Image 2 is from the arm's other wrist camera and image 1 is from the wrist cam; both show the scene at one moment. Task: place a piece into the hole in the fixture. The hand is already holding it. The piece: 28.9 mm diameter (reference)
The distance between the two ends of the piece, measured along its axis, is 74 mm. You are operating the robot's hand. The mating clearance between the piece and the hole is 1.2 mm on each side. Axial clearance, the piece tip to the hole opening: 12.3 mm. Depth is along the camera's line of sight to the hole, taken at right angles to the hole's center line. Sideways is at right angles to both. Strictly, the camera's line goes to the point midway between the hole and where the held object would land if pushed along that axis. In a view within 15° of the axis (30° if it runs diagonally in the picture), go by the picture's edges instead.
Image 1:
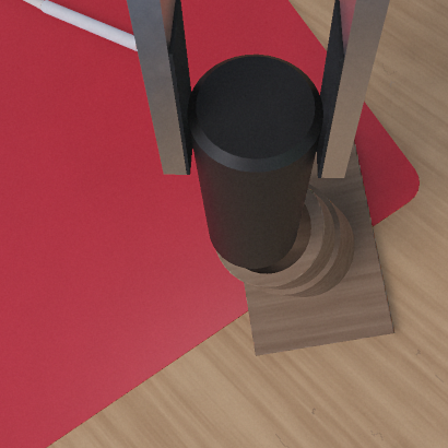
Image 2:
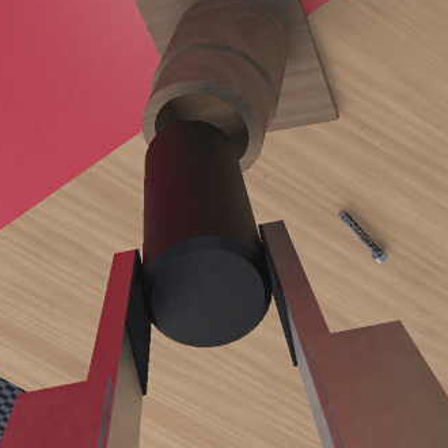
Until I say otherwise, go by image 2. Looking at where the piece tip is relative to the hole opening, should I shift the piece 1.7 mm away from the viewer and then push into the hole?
Not yet. That move goes the wrong way. Tilt the piece's back end 10° to the left and 19° away from the viewer, pivoting on its leading end. Move the piece 1.7 mm toward the viewer. Then push it straight in.
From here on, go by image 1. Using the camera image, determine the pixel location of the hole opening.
[266, 228]
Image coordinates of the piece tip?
[253, 227]
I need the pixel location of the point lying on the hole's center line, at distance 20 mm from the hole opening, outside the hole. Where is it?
[248, 220]
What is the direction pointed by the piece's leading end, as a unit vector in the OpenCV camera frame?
[-0.02, 0.36, 0.93]
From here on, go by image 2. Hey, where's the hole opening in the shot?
[201, 133]
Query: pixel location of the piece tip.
[190, 160]
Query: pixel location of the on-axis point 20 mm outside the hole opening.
[187, 173]
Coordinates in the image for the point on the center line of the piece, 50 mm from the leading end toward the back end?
[201, 243]
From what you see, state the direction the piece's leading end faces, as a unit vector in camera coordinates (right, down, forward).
[-0.03, -0.34, 0.94]
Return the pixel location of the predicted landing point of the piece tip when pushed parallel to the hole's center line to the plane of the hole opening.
[198, 137]
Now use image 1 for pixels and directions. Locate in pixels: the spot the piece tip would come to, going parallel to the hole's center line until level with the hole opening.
[263, 232]
